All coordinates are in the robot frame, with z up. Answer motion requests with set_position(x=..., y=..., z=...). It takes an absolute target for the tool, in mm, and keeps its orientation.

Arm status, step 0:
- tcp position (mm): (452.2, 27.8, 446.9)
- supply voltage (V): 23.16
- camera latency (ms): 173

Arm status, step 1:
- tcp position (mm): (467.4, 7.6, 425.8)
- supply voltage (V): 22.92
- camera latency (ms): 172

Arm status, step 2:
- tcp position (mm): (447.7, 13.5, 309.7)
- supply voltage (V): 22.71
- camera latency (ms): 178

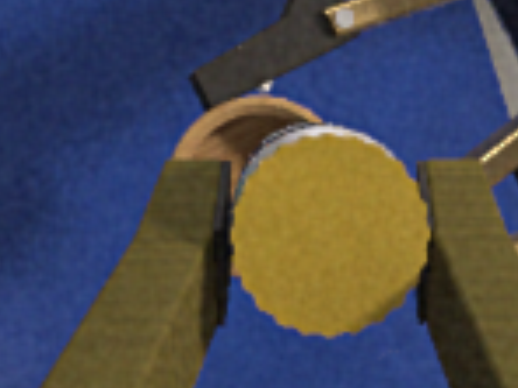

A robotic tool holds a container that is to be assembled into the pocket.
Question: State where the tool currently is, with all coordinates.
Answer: (447.7, 13.5, 309.7)
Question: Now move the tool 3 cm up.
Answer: set_position(x=447.7, y=13.5, z=339.7)
